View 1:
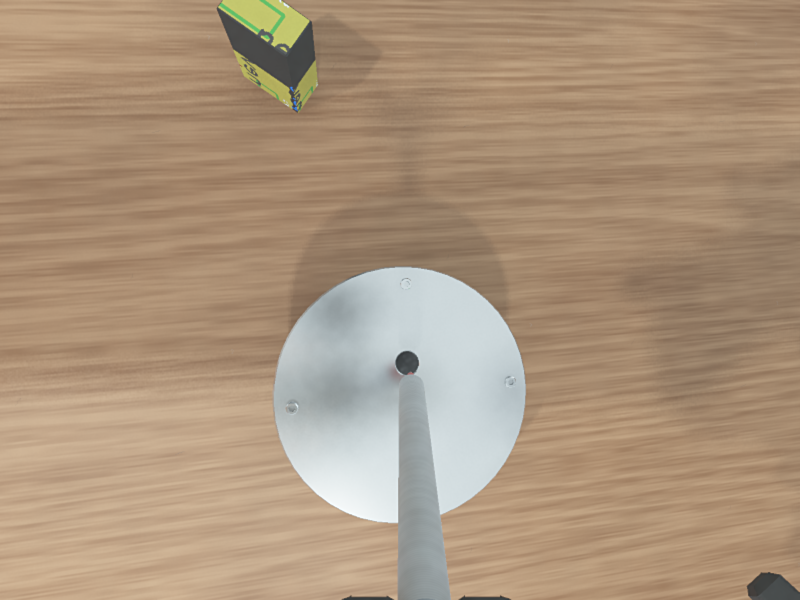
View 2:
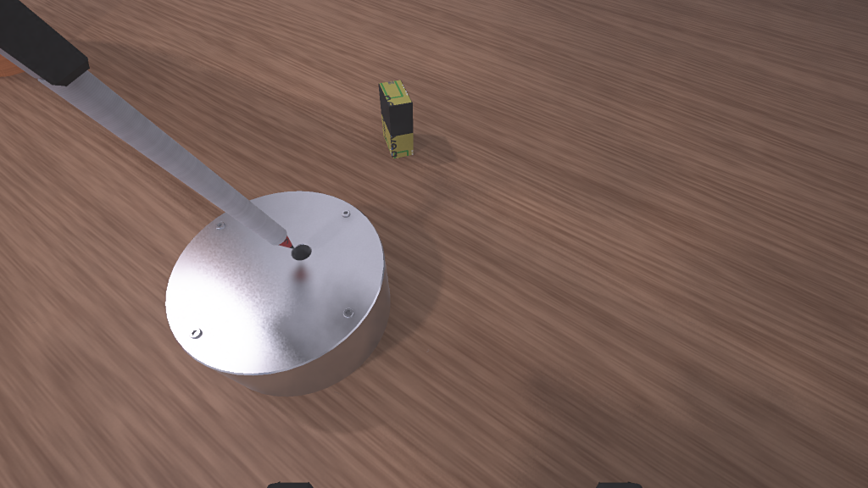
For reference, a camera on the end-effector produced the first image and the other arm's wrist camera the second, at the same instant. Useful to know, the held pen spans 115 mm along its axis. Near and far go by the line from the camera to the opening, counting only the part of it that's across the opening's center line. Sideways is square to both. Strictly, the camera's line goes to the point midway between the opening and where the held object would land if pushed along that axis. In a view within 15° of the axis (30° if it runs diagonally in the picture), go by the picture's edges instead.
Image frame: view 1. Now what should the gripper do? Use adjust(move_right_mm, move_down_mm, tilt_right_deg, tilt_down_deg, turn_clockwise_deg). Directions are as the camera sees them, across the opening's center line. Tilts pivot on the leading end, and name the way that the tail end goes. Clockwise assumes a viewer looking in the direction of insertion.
adjust(-0.1, -2.9, 8, -15, 0)
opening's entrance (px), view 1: (407, 363)
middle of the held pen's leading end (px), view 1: (410, 372)
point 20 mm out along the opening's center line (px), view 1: (415, 370)
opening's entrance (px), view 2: (301, 251)
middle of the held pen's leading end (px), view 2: (293, 247)
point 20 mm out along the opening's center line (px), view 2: (290, 229)
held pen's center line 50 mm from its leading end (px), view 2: (217, 191)
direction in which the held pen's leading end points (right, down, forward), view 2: [0.22, 0.44, 0.87]
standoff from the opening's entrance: 7.4 mm
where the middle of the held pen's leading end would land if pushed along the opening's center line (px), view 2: (297, 255)
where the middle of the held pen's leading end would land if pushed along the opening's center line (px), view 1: (407, 370)
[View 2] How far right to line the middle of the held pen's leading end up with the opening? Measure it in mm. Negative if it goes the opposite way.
2.7
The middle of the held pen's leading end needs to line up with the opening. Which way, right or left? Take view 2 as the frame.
right
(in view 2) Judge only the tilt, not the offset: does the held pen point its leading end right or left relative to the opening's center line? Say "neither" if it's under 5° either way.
right
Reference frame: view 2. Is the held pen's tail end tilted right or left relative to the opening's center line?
left
